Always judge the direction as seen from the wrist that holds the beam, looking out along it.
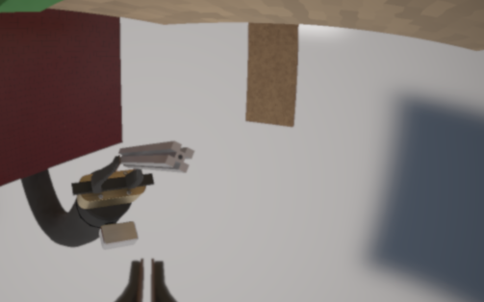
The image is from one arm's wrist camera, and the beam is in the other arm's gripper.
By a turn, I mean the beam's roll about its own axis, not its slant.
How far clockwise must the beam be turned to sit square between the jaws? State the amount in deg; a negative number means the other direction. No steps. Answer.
29
